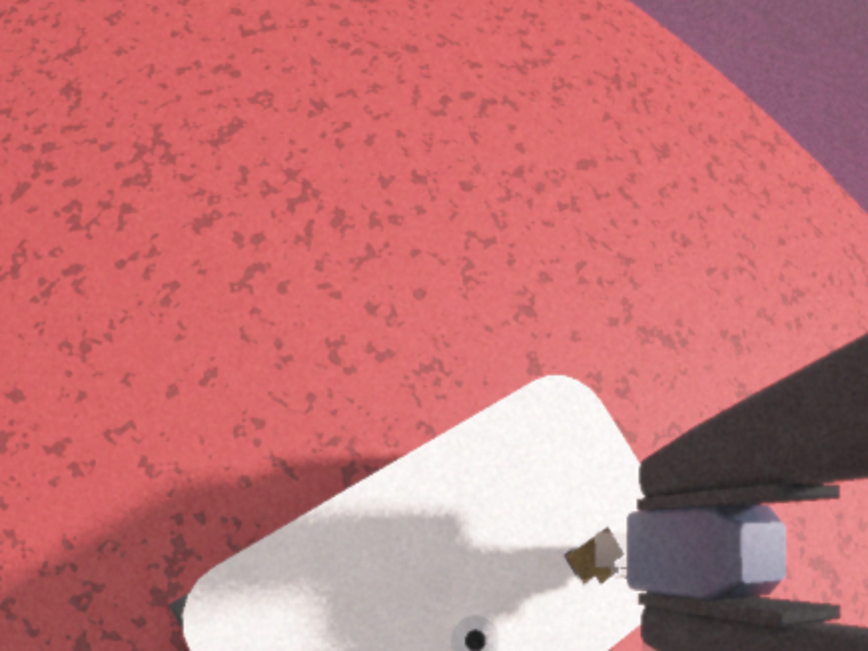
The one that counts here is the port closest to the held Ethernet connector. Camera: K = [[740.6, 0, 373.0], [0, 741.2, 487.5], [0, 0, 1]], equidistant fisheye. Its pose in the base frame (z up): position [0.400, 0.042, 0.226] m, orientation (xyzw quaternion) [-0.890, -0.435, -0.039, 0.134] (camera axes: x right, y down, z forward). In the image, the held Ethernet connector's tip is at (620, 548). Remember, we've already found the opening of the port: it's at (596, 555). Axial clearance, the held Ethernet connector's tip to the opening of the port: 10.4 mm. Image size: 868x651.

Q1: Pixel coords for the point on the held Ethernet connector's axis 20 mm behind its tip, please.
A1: (674, 550)
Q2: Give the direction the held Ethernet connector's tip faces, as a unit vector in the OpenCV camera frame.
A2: [-0.17, 0.06, 0.98]
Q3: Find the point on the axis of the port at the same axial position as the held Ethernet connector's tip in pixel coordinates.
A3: (620, 548)
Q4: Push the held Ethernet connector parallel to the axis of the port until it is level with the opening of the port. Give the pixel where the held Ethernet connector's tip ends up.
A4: (596, 555)
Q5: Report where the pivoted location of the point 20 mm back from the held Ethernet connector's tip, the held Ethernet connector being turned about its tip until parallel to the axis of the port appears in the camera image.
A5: (675, 533)
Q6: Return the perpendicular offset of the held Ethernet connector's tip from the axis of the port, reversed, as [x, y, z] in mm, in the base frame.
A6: [0.0, 0.0, 0.0]
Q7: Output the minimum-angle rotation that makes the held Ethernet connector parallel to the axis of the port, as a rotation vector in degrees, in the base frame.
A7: [-6, -6, 0]
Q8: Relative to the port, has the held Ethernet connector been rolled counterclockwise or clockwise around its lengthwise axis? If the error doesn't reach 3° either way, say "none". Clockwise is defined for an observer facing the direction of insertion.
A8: clockwise
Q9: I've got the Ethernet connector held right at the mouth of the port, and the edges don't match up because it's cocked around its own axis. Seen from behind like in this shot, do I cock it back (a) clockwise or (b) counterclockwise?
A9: b
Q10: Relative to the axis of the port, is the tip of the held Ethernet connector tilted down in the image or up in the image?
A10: up
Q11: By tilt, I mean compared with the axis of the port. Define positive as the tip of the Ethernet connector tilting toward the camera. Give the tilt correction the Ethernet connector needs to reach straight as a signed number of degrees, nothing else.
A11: 3
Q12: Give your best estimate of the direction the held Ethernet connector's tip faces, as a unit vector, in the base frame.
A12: [-0.10, 0.11, -0.99]
